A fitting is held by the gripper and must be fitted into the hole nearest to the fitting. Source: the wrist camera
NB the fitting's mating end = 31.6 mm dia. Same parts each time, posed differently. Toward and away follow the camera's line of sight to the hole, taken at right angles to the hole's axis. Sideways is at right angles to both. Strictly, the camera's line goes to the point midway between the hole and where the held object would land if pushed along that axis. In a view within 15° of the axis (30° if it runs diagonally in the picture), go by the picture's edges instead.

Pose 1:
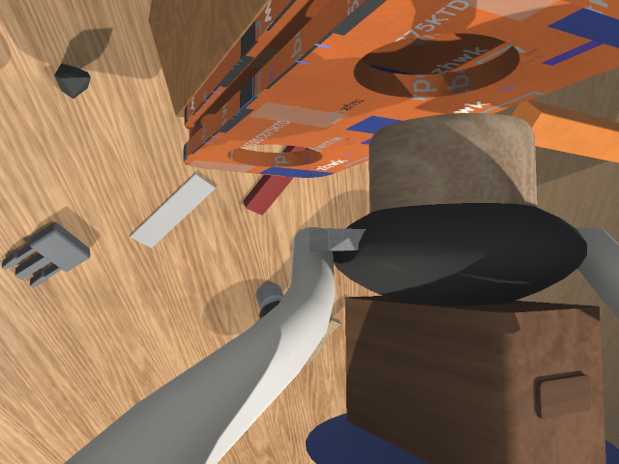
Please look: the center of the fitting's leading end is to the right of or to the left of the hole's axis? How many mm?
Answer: 2.5 mm right

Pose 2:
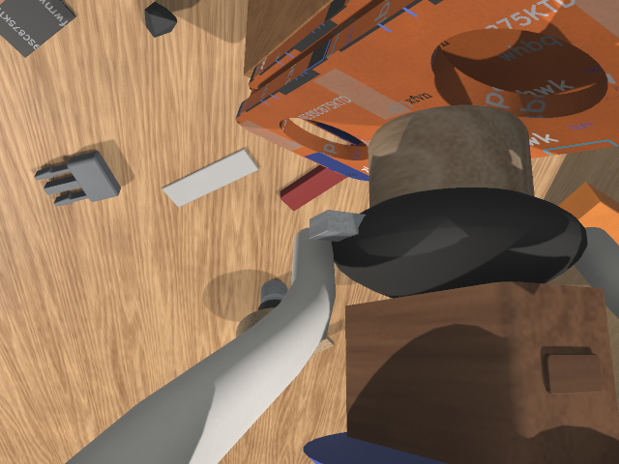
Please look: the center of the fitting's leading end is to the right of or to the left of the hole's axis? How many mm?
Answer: 9.3 mm left

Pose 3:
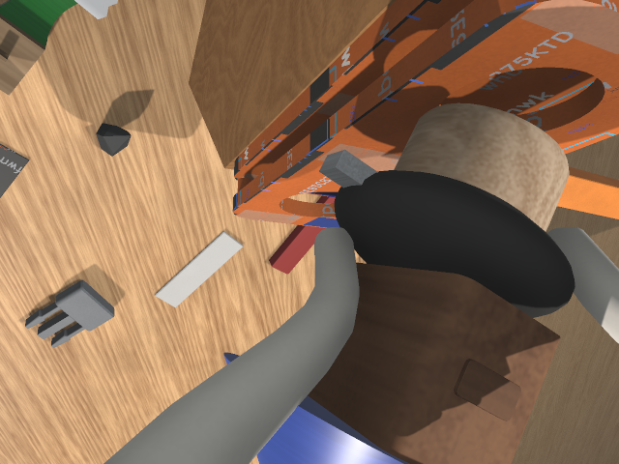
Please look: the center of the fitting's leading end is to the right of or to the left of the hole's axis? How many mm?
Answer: 5.5 mm left

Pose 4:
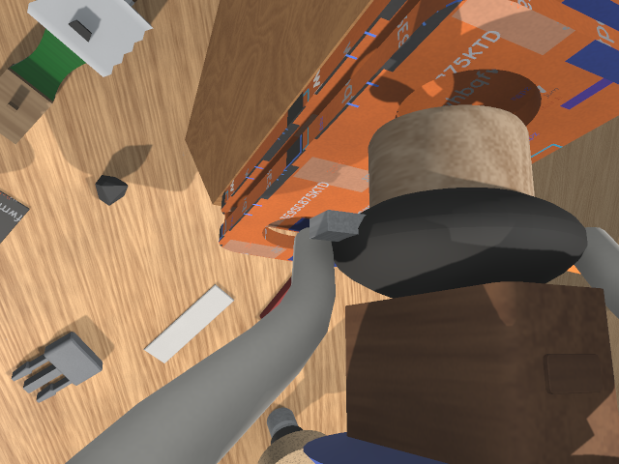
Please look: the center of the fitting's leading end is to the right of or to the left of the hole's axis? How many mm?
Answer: 4.8 mm left

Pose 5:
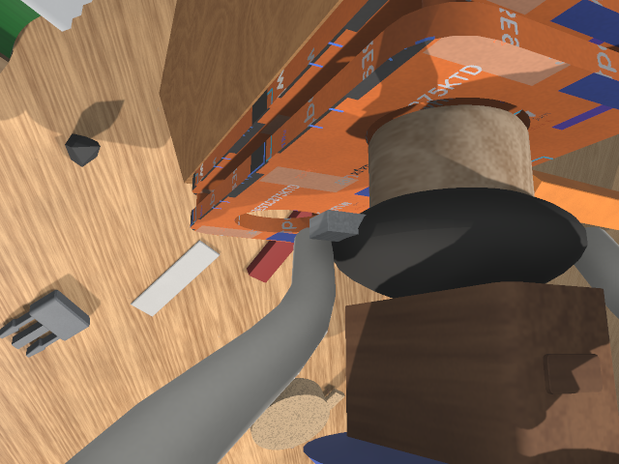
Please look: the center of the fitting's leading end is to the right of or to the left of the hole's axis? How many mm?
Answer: 0.0 mm

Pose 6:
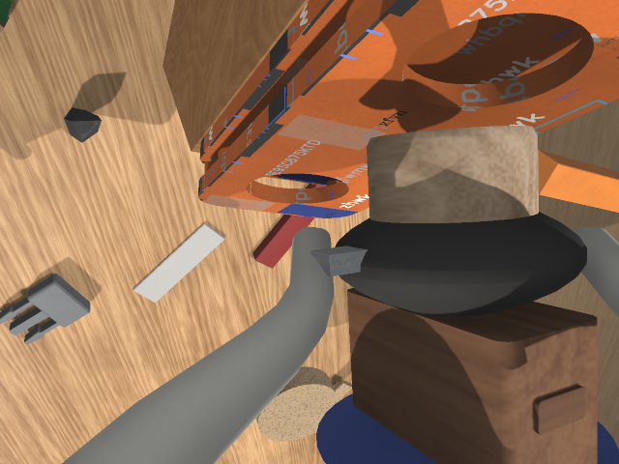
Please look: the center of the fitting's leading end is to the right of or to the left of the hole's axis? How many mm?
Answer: 8.7 mm left

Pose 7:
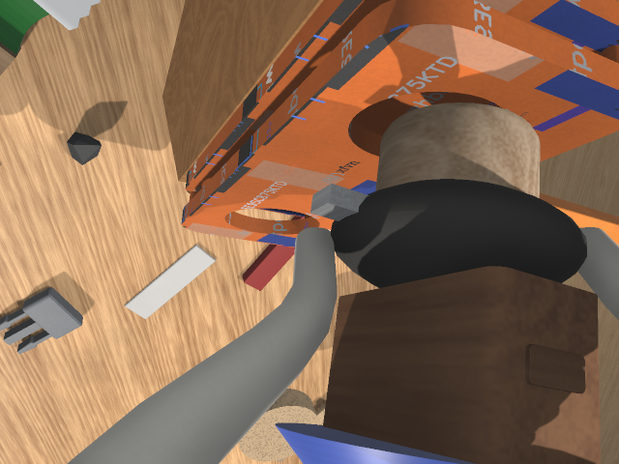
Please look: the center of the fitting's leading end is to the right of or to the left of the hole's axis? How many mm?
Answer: 6.3 mm right
